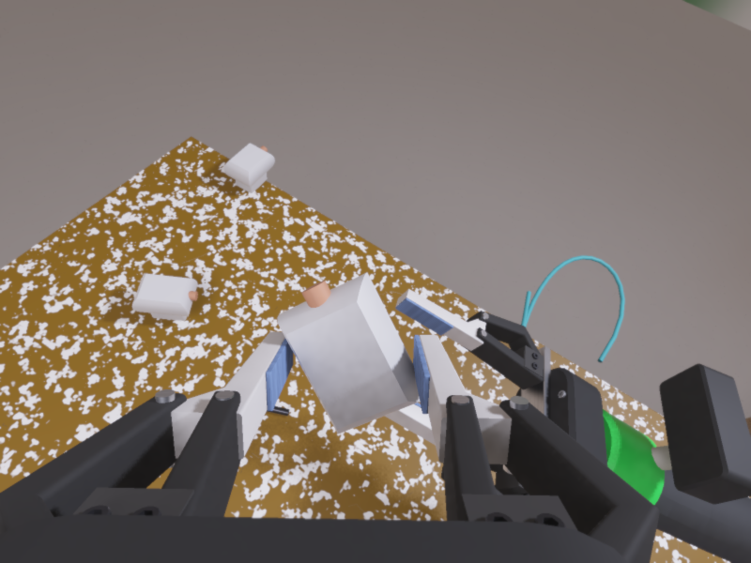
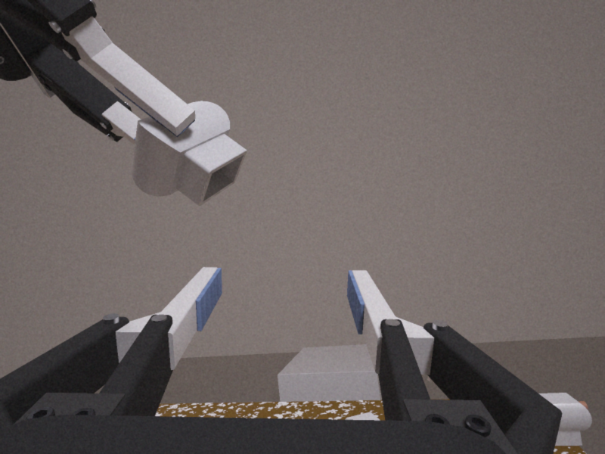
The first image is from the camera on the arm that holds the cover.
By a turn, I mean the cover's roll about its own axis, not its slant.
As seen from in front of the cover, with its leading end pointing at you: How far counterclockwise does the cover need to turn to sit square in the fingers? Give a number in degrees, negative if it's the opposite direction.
28
